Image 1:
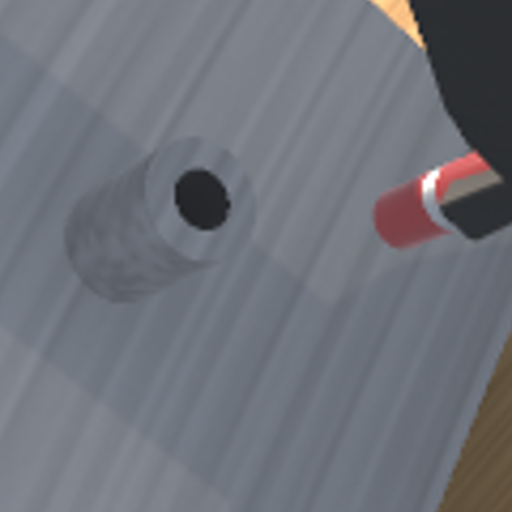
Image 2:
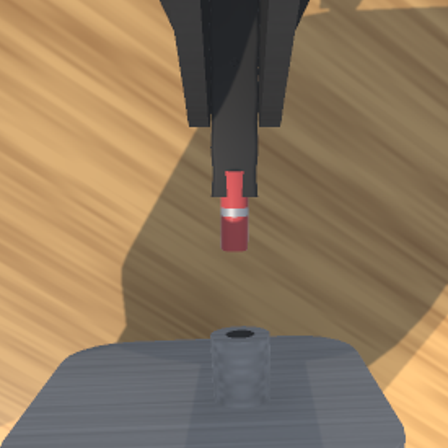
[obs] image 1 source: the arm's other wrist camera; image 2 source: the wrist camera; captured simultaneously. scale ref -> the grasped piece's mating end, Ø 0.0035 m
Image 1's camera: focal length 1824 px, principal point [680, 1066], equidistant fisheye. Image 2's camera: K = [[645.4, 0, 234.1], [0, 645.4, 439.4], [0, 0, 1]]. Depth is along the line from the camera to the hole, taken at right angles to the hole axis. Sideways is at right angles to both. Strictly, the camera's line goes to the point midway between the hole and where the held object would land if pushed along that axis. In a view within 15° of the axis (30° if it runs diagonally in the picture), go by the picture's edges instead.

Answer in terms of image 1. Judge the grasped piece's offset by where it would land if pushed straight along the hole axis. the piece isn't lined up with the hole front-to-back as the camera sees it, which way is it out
back, away from the camera

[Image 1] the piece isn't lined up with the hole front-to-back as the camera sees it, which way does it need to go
forward, toward the camera

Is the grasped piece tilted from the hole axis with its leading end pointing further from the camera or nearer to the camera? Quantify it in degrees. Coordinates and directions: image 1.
3 degrees further

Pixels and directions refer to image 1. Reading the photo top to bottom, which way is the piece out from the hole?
Toward the bottom

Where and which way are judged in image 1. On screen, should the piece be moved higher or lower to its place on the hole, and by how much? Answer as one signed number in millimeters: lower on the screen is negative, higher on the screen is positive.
+5.7 mm
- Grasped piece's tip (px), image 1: [397, 220]
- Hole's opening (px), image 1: [202, 199]
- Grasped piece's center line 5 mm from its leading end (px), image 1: [457, 195]
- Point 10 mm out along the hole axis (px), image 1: [312, 144]
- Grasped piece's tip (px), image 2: [234, 249]
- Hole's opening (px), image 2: [240, 334]
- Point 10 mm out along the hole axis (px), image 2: [237, 254]
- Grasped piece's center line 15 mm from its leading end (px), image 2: [234, 122]
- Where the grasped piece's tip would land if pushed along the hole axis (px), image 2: [237, 320]
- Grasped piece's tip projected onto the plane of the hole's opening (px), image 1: [290, 265]

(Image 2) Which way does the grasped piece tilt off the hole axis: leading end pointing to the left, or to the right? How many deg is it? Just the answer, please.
2 degrees left

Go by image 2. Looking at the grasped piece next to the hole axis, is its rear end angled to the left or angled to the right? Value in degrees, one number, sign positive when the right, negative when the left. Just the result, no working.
2
